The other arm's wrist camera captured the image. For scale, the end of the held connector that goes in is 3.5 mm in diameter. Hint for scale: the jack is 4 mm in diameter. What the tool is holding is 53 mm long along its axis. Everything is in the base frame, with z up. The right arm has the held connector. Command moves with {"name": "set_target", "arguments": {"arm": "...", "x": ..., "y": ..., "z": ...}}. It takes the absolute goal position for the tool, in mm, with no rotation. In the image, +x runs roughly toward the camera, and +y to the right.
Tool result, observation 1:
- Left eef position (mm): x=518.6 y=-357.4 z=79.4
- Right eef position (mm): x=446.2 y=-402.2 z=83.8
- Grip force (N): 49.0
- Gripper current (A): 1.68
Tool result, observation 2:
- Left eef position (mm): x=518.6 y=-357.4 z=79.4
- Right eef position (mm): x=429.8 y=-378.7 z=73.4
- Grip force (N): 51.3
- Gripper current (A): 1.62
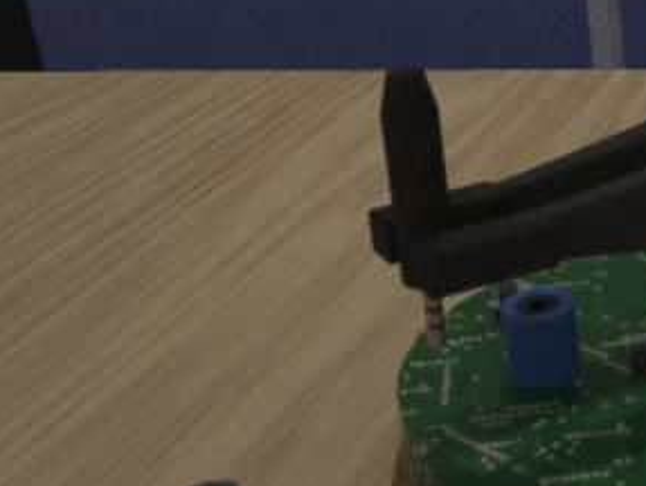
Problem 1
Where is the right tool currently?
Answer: x=429.8 y=-378.7 z=73.4
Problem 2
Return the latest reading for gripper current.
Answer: 1.62 A
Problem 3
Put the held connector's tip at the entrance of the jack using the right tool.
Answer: {"name": "set_target", "arguments": {"arm": "right", "x": 413.3, "y": -359.8, "z": 71.8}}
